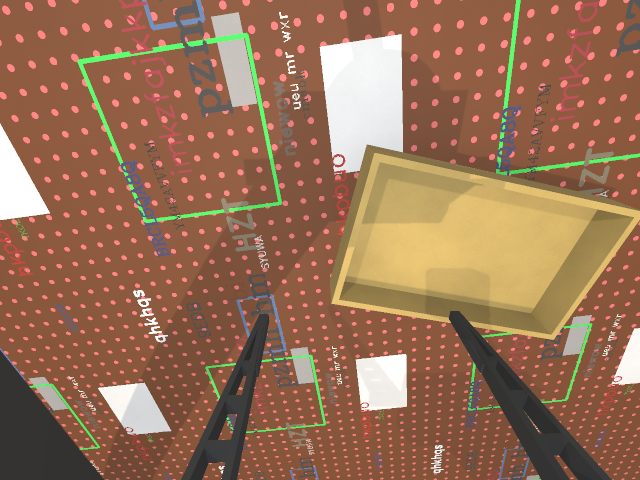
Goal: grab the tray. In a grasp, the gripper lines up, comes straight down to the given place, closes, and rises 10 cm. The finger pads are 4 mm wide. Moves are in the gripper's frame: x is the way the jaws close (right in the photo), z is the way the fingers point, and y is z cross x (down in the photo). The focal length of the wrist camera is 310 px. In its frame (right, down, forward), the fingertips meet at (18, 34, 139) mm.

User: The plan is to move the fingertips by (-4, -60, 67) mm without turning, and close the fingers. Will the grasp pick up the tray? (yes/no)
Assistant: no

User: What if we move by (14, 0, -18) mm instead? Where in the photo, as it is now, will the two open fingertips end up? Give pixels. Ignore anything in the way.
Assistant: (299, 347) and (503, 344)

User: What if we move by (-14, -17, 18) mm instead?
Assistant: (241, 265) and (411, 263)
